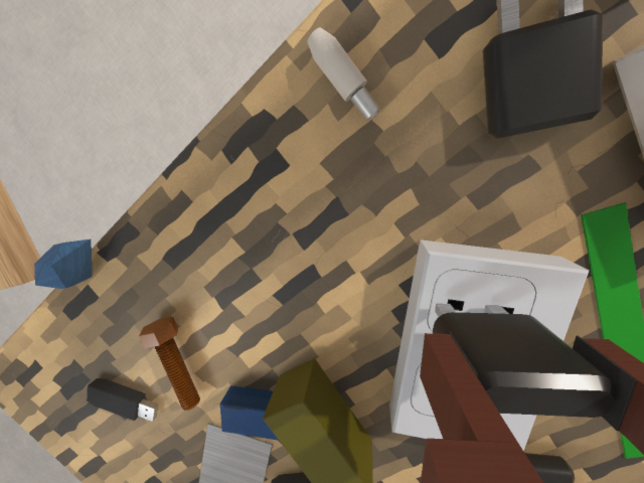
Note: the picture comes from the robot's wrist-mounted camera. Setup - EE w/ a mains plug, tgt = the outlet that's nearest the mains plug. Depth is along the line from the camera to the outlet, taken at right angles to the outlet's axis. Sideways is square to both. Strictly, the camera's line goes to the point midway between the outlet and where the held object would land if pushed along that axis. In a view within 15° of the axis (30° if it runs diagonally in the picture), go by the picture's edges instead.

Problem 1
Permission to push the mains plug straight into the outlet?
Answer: No. Swing the mains plug's back end 4 degrees left and 4 degrees to the near side, pivoting on its leading end. Roll it 5 degrees clockwise, as seen from its back end. Move the mains plug 4.5 mm right and 5.9 mm to the far side. Then push it straight in.

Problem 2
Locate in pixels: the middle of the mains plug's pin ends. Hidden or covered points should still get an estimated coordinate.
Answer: (466, 307)

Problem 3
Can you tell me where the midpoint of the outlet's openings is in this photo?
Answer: (479, 308)

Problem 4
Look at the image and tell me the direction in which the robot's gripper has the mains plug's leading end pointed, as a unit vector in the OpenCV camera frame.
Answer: [0.05, -0.28, 0.96]

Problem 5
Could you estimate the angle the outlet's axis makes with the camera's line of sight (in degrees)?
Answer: 32 degrees

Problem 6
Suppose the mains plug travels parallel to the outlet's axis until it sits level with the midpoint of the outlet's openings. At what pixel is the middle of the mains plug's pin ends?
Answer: (463, 303)

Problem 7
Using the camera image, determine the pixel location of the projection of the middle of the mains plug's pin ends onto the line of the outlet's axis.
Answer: (482, 312)

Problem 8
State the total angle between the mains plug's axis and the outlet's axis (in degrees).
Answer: 6 degrees
